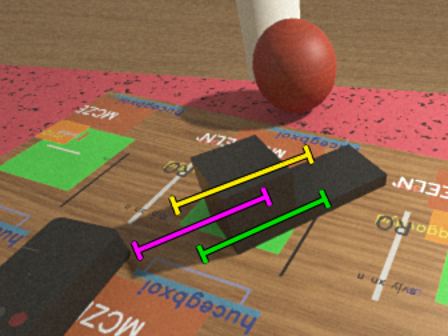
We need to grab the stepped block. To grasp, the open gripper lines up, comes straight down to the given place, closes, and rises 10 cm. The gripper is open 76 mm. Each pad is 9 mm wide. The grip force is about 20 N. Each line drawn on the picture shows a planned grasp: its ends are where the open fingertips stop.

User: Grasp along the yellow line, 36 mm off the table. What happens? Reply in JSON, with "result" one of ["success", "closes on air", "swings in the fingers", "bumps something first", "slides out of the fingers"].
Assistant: {"result": "success"}
